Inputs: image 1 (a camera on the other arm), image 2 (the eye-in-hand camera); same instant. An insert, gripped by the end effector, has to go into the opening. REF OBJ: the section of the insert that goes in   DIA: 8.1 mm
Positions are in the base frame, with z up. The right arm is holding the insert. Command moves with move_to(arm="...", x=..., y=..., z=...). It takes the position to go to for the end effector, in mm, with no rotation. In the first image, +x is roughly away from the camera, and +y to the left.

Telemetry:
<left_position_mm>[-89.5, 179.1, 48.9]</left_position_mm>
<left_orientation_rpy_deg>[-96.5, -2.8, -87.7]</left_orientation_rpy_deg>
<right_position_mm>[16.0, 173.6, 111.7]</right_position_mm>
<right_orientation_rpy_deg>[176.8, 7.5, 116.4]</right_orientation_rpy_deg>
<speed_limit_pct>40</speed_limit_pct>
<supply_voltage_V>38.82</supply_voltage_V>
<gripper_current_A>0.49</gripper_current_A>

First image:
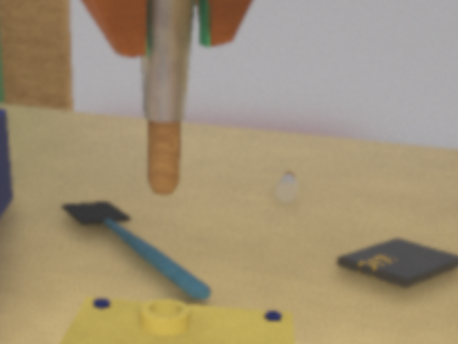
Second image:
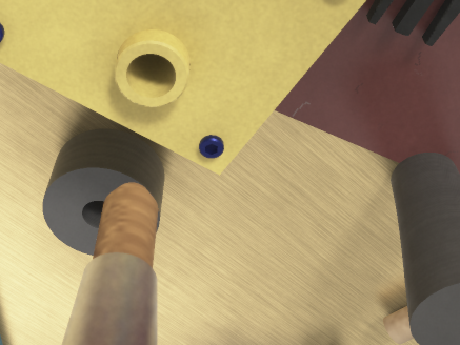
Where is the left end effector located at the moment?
[-89.5, 179.1, 48.9]

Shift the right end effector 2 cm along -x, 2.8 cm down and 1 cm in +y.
move_to(arm="right", x=-4.0, y=183.6, z=83.7)

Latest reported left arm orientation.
[-96.5, -2.8, -87.7]
